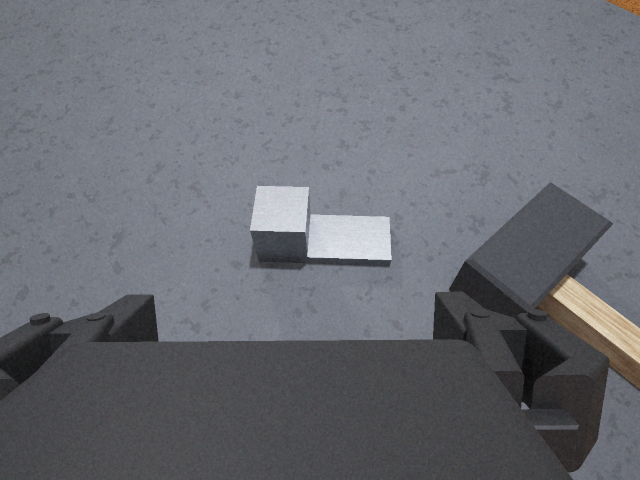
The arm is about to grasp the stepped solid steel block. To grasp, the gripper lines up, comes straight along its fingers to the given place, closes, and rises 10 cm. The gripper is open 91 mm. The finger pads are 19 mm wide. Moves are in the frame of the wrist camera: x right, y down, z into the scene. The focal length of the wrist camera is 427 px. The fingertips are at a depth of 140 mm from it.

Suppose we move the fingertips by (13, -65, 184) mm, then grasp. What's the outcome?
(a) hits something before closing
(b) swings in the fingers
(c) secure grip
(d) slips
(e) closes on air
a

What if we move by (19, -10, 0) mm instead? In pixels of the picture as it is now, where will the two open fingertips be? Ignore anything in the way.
(214, 289) and (491, 287)

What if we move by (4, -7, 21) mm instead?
(189, 291) and (430, 289)

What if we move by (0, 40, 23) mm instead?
(179, 413) and (417, 412)

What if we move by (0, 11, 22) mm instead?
(178, 338) and (418, 336)
